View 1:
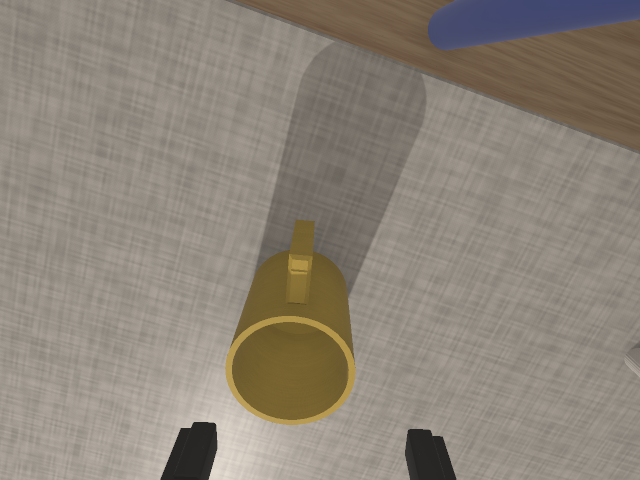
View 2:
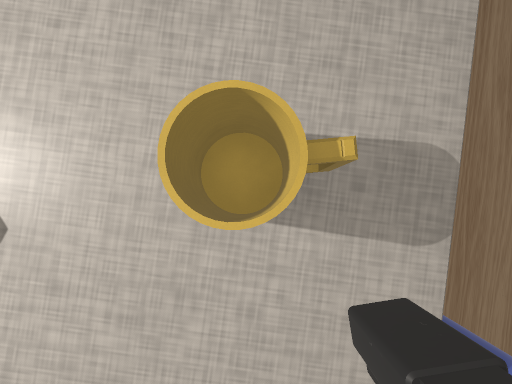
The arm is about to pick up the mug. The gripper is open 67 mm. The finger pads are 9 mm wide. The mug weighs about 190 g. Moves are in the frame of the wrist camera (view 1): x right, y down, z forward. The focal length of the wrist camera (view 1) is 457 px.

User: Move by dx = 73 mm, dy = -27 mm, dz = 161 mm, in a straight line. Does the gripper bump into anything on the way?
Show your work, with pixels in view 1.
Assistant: Path of the gripper's tip: (311, 438) to (419, 301)
Height above the table: 166 mm to 5 mm
After 119 mm, a finger hits the mug at (341, 319).
Answer: Yes.
